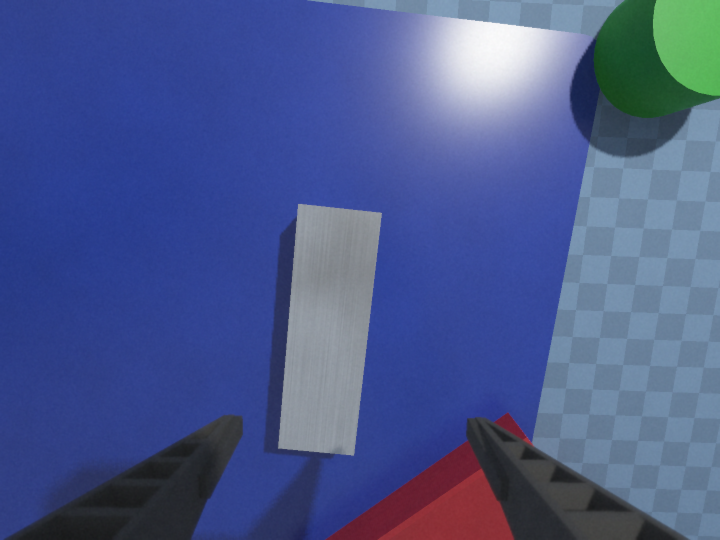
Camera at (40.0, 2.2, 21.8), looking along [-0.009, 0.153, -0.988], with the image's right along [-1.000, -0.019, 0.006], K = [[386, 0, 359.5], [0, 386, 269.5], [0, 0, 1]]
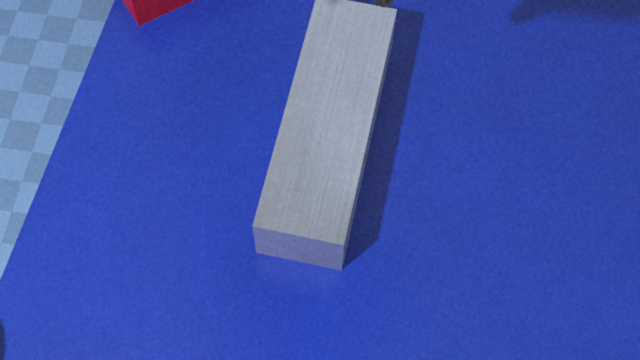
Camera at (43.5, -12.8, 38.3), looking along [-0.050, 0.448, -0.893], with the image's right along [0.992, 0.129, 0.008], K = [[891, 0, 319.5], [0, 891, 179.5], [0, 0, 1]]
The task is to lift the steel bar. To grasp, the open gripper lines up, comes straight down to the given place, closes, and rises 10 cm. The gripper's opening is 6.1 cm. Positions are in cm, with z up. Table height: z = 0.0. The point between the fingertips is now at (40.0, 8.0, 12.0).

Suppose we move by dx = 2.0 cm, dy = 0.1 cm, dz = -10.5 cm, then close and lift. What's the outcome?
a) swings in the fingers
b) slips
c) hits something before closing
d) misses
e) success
e
